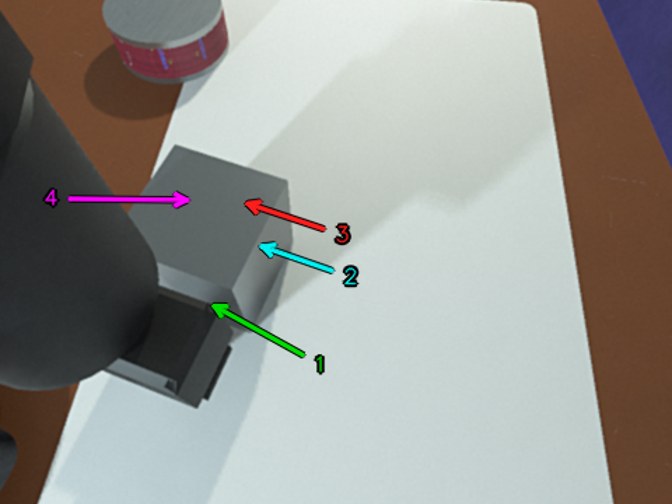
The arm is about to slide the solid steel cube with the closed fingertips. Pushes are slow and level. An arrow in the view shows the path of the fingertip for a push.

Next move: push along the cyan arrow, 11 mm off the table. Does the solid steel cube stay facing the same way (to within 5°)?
No.
